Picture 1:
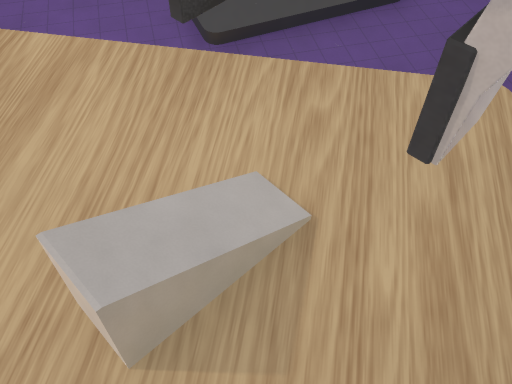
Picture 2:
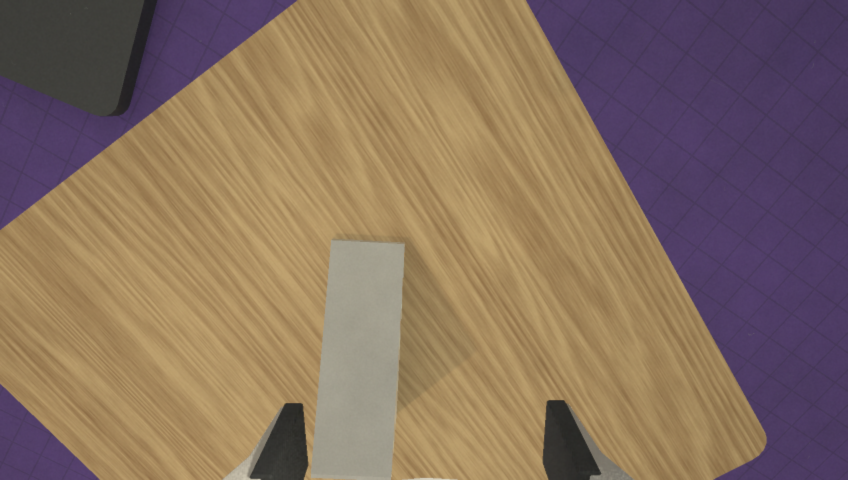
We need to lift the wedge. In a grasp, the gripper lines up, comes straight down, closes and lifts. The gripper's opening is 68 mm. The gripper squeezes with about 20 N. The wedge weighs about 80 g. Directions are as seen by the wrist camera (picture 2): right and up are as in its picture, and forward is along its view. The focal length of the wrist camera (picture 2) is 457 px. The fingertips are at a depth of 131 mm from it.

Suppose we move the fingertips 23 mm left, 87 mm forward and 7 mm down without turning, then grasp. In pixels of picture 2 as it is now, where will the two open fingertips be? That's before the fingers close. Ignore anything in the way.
[305, 371] and [447, 369]

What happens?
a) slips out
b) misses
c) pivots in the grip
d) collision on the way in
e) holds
e

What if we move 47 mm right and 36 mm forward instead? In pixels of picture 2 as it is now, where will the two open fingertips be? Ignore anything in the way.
[461, 392] and [647, 390]

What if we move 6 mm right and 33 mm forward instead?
[345, 395] and [535, 393]

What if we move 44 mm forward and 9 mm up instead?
[336, 361] and [513, 359]

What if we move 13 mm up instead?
[306, 388] and [543, 386]

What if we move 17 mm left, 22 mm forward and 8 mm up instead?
[272, 383] and [475, 381]

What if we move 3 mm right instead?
[317, 434] and [554, 431]

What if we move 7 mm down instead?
[306, 460] and [543, 457]

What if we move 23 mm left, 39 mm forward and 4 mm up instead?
[271, 380] and [454, 378]
